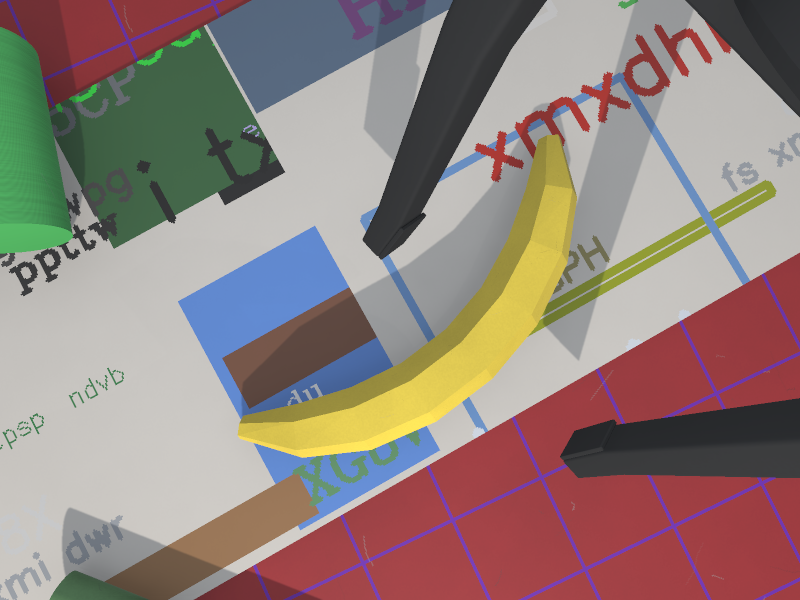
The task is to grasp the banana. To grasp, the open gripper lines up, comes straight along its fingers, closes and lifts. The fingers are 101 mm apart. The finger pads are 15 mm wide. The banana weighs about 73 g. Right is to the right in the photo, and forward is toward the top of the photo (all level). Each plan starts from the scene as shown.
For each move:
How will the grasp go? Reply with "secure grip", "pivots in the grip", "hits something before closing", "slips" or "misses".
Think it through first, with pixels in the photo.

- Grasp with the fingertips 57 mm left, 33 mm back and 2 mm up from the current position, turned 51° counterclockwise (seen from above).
Open fingertips: [201, 438] and [463, 425]
Their height above the table: 24 mm
Way in: clear.
The fingers overlap it by 5 mm from their tips.
They meet a corner or a slope.
That's too steep for friction to hold.
Answer: slips

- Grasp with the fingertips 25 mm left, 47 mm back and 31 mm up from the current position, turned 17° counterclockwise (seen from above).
Open fingertips: [283, 416] and [554, 579]
Their height above the table: 53 mm
Way in: clear.
Between the pads: nothing. They close 36 mm short of it.
Answer: misses

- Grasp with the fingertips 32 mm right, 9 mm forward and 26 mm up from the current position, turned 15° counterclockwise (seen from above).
Open fingertips: [458, 241] and [711, 404]
Their height above the table: 48 mm
Way in: clear.
Between the pads: nothing. They close 24 mm short of it.
Answer: misses

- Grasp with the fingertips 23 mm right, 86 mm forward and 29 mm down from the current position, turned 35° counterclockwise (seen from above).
Open fingertips: [409, 135] and [622, 182]
Their height above the table: -7 mm
Way in: a finger hits the table at [641, 149].
Answer: hits something before closing
